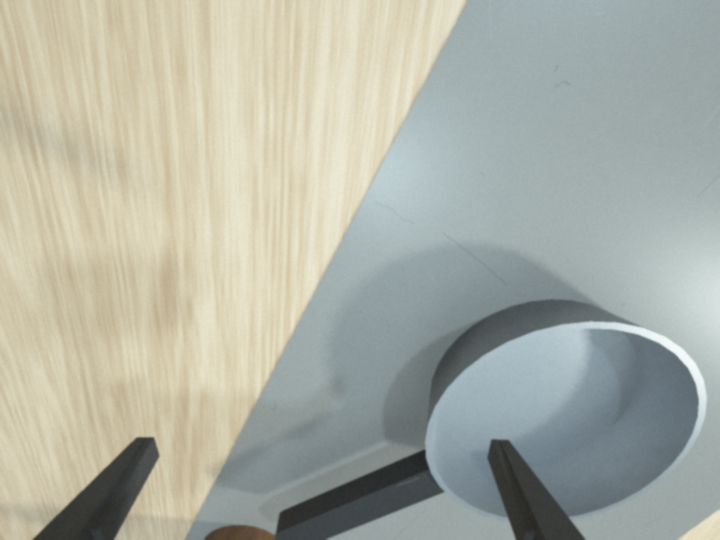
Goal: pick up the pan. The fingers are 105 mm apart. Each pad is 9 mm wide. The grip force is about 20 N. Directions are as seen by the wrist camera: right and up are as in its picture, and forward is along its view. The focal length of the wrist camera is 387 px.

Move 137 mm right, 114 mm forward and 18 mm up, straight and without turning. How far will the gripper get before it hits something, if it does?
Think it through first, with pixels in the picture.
Path of the gripper's tip: (323, 446) to (566, 332)
Height above the table: 96 mm to -15 mm
After 134 mm, a finger hits the pan at (640, 344).
Answer: About 134 mm

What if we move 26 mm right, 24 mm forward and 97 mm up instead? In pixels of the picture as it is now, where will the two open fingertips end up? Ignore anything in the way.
(258, 161) and (535, 164)

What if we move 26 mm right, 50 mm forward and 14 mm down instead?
(274, 426) and (509, 428)

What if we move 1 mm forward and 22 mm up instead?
(160, 374) and (487, 376)

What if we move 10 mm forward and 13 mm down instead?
(173, 468) and (478, 470)
